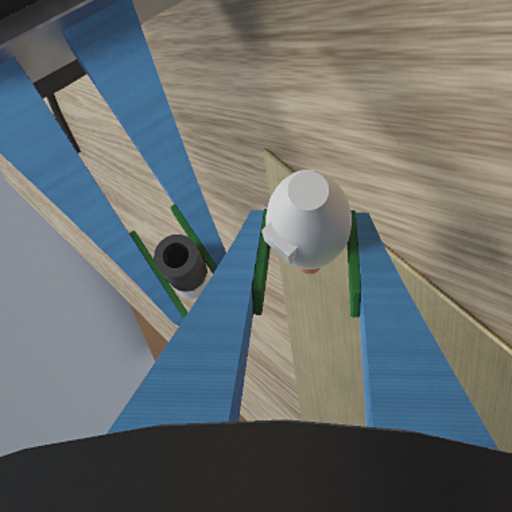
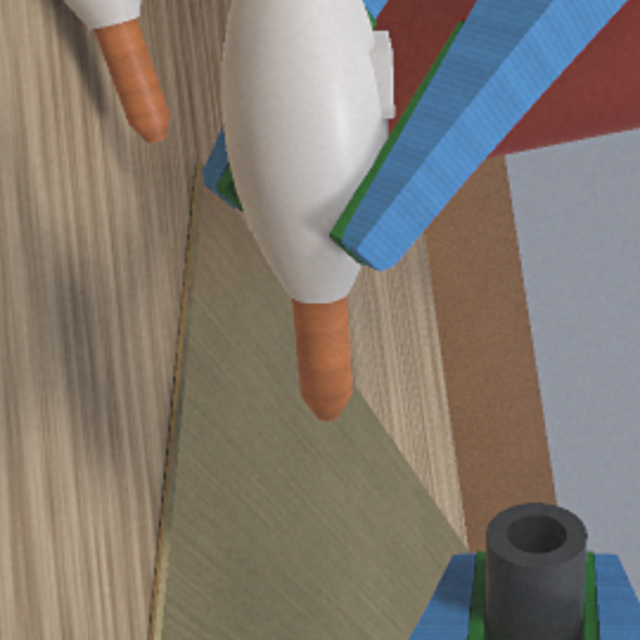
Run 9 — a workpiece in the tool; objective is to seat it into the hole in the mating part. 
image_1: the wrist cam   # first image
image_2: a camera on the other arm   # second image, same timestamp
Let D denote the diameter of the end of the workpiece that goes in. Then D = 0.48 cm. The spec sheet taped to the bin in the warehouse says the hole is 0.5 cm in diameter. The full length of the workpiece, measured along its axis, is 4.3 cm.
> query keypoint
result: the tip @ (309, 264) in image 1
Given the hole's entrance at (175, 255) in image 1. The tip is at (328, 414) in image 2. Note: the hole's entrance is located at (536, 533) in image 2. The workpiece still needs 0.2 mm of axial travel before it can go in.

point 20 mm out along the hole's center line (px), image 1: (155, 226)
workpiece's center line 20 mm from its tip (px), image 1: (309, 236)
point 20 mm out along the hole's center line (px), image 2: (542, 321)
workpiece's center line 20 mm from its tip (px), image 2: (313, 219)
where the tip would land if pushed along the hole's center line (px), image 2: (328, 416)
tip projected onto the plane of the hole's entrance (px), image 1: (309, 264)
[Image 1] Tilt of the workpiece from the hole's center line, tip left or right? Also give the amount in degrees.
right, 1.2 deg
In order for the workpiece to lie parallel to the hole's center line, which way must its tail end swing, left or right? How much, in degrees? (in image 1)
right, 1.2 deg
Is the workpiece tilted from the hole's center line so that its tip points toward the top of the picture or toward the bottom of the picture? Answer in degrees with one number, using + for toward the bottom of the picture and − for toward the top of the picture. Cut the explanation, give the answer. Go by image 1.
0.1
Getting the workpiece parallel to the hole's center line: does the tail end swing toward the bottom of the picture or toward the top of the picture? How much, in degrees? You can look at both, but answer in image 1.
down, 0.1 deg
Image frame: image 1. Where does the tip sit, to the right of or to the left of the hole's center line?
right
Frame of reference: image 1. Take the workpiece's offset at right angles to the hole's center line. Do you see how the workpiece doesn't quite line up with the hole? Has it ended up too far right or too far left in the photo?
It's ended up too far right.
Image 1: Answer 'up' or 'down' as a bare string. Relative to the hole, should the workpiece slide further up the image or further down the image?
up
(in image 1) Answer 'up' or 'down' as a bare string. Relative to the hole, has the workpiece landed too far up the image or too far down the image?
down
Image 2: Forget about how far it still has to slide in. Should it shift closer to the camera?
Yes
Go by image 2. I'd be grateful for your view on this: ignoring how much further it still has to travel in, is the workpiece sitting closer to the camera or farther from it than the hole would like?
farther
